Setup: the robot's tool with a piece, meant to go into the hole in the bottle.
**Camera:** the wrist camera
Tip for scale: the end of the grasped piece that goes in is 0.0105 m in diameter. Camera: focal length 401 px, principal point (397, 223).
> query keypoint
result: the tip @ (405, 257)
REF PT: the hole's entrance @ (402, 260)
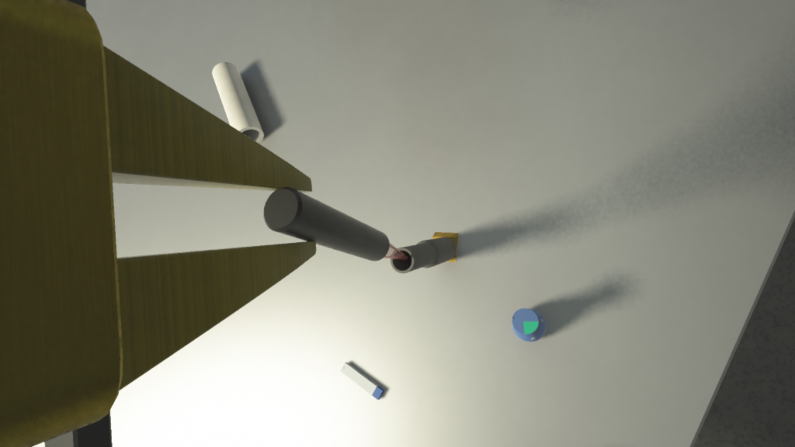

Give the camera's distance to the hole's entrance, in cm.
22.6 cm
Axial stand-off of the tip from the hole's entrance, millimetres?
2.8 mm
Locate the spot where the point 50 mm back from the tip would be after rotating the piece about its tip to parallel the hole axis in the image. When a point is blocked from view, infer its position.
(365, 268)
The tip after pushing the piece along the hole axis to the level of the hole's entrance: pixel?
(407, 257)
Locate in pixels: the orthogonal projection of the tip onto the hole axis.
(400, 261)
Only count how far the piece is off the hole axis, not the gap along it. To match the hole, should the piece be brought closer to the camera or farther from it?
Farther
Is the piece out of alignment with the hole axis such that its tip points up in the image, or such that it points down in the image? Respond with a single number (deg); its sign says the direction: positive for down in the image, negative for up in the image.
12
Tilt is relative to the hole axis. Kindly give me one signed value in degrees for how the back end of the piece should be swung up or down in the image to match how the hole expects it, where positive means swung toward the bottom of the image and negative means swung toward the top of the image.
+12°
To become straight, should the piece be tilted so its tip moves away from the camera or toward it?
It should be tilted so its tip moves toward the camera.
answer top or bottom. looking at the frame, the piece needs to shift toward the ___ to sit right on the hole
bottom
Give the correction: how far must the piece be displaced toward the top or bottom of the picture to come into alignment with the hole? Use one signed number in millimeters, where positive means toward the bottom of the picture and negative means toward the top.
+0.9 mm
